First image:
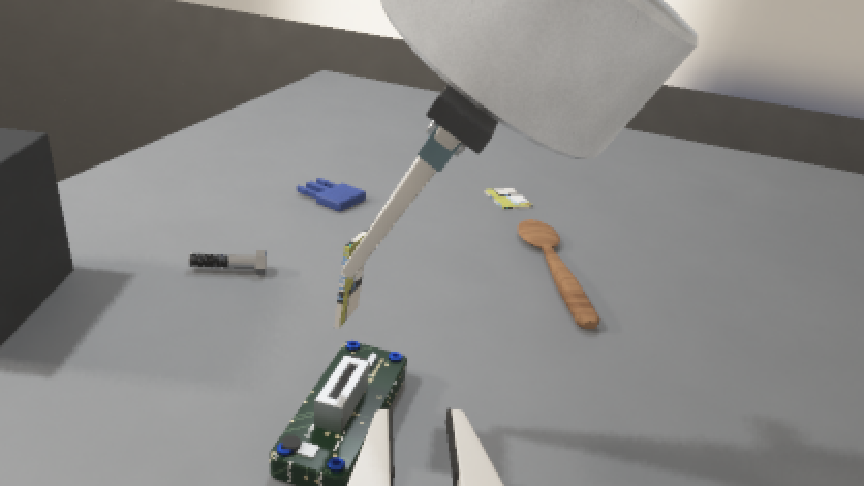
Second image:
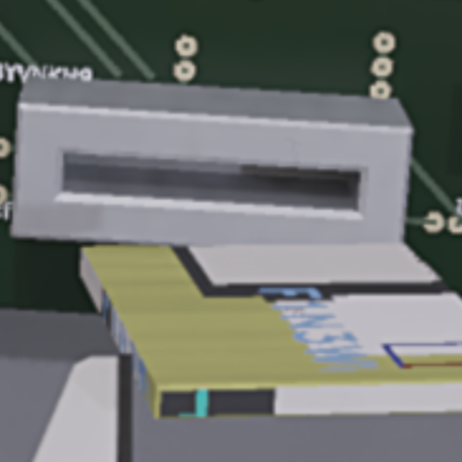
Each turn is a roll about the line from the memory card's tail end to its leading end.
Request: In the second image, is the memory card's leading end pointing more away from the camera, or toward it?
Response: away
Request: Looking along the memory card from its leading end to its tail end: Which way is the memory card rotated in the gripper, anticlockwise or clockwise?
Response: anticlockwise
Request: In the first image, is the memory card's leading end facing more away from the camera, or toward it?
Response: away
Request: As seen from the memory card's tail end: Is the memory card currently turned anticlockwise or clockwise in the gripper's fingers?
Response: clockwise
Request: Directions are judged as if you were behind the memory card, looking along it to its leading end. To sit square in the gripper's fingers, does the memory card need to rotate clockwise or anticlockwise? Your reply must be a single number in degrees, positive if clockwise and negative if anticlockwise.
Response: -2
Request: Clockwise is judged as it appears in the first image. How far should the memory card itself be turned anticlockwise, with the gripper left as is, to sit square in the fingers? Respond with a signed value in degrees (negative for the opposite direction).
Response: +2
